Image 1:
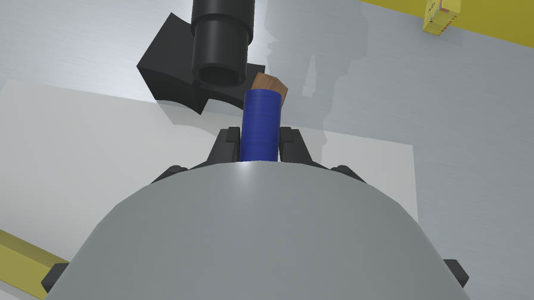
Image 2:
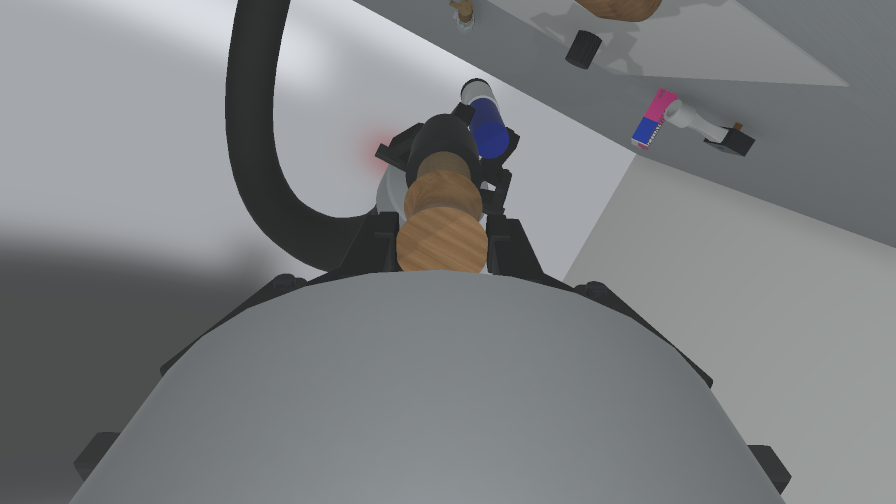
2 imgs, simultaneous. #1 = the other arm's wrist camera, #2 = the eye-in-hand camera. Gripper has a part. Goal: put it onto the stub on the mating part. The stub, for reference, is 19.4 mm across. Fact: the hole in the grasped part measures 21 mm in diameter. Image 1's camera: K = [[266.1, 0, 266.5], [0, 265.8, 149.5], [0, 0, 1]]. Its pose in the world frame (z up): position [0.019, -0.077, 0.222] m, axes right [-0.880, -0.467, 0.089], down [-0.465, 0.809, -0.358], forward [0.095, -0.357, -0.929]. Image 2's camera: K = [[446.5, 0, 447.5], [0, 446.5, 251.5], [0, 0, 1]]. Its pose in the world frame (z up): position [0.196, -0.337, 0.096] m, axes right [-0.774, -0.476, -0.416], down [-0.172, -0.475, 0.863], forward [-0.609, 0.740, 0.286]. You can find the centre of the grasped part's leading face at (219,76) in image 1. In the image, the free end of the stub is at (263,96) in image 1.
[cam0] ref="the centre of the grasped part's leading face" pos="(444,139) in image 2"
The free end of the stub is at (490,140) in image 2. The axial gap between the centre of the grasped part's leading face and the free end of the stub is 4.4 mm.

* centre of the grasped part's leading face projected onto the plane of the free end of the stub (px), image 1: (218,85)
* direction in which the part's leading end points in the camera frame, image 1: [-0.04, 0.98, -0.18]
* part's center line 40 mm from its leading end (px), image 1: (224,4)
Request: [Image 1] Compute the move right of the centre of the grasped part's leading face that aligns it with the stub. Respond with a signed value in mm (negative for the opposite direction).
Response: 22.9
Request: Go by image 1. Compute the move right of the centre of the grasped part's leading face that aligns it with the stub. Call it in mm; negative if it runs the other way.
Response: 22.9
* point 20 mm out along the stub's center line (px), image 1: (266,60)
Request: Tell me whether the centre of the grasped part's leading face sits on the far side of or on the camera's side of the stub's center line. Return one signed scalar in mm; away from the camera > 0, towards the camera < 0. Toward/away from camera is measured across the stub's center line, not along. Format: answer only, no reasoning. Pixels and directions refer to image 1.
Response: -7.2
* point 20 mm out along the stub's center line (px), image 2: (494,154)
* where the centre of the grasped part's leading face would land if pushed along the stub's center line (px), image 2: (444,137)
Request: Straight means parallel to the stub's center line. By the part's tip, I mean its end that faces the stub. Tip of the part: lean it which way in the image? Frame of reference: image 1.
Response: Left
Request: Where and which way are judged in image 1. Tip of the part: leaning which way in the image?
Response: Right
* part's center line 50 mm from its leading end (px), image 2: (444,174)
